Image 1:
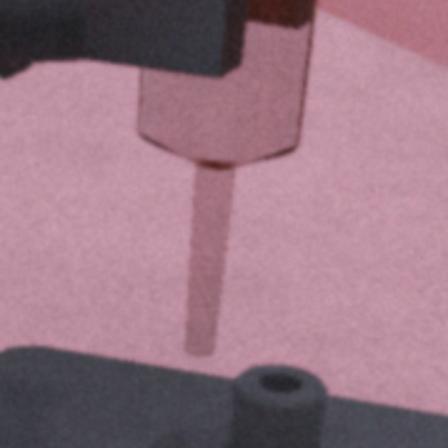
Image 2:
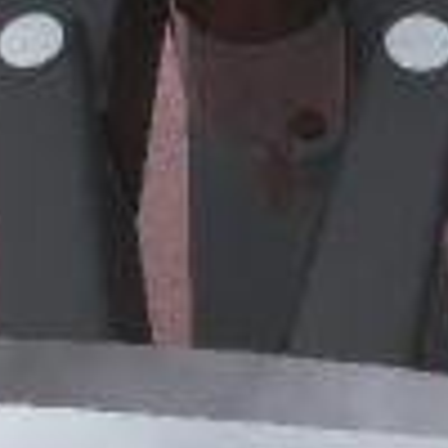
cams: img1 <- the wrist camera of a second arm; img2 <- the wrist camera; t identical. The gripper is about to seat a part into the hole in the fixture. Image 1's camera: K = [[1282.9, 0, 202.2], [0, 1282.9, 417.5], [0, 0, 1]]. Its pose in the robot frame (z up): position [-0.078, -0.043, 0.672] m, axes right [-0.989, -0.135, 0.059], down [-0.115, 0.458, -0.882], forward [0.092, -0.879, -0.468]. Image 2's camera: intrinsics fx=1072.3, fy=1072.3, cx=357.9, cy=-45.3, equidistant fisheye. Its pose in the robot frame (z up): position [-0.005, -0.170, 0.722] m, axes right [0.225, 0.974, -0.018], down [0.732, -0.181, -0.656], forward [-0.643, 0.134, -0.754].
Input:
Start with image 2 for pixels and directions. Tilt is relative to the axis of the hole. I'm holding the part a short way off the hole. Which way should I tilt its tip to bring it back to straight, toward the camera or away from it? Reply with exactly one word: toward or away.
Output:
away

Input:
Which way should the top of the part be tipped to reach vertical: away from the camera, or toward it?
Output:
toward

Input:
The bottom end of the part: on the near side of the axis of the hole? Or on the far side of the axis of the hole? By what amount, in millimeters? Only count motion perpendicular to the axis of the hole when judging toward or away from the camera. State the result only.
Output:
near side, 10 mm

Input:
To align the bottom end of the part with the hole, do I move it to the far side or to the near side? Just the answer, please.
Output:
far side

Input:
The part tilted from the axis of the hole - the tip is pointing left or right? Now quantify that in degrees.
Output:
left, 1°

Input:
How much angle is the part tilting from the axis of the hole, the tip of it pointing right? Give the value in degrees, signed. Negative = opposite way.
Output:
-1
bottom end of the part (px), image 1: (199,350)
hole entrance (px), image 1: (280,382)
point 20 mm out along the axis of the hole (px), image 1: (298,197)
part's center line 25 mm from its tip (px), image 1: (219,123)
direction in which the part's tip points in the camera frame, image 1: [-0.08, 0.87, 0.49]
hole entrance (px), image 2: (308,124)
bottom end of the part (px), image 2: (279,198)
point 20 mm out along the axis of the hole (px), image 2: (297,23)
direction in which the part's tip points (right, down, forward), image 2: [0.00, 0.68, 0.73]
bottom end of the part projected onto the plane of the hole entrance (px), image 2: (279,199)
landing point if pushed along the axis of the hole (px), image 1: (199,352)

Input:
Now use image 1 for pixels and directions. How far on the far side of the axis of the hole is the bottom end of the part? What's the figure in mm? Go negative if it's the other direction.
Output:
+6

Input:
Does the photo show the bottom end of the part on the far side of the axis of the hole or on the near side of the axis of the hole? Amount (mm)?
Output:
far side, 6 mm
